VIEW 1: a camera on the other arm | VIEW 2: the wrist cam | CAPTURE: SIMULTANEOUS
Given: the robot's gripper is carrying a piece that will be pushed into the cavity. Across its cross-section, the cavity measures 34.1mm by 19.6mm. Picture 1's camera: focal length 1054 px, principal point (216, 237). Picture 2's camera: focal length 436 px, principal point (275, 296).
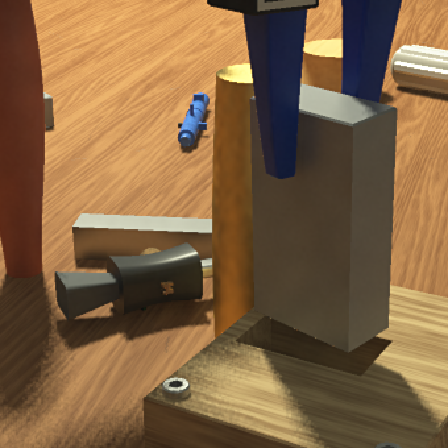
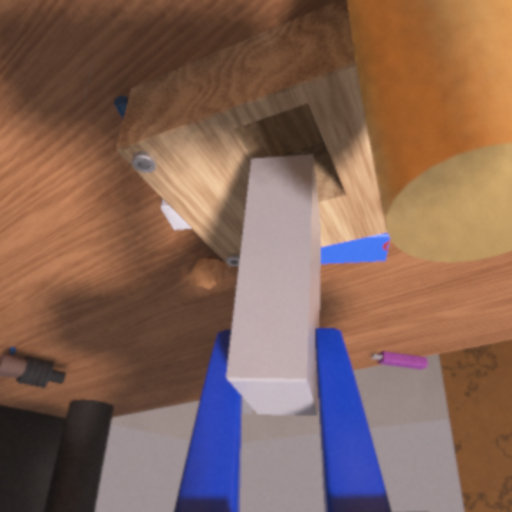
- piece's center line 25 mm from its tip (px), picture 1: (321, 227)
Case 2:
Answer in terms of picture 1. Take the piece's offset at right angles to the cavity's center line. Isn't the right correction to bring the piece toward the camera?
No
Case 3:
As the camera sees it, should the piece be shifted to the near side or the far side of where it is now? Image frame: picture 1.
the far side
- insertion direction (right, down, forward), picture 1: [0.01, 0.92, 0.40]
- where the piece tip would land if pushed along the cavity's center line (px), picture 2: (289, 174)
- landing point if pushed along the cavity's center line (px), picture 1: (319, 348)
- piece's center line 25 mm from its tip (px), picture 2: (285, 276)
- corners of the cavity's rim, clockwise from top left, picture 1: (234, 341), (271, 309), (392, 340), (360, 376)
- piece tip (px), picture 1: (320, 320)
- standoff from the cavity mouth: 7.7 mm
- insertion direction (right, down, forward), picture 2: [0.02, -0.88, 0.47]
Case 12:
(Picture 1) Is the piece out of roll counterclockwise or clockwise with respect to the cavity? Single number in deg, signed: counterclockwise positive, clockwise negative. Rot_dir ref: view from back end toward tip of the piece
-14
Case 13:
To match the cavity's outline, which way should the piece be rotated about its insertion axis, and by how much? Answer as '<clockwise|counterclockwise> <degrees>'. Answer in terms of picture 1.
counterclockwise 14
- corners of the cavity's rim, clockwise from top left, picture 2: (233, 128), (308, 103), (346, 194), (285, 210)
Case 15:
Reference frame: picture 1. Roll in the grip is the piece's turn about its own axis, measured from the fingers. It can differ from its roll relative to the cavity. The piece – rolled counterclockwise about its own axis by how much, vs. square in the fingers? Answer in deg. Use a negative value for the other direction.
8
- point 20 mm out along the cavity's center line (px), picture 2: (294, 224)
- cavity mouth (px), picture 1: (313, 341)
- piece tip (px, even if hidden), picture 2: (289, 195)
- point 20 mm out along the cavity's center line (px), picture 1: (315, 268)
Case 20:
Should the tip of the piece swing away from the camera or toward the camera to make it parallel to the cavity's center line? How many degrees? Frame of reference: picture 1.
toward, 2°
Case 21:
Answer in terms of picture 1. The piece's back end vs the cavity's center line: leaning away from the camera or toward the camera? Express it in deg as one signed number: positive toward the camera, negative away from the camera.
2
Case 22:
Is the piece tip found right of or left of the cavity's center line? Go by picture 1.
right
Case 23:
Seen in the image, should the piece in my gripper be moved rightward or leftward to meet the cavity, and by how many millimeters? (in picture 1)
Leftward, 1.5 mm
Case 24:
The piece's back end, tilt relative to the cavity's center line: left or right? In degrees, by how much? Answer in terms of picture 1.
left, 1°
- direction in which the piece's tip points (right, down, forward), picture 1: [0.04, 0.90, 0.43]
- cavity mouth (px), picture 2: (294, 164)
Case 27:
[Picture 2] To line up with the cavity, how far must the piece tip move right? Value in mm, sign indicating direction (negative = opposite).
1.4
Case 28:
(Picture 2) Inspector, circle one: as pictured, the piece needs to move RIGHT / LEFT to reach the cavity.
Right
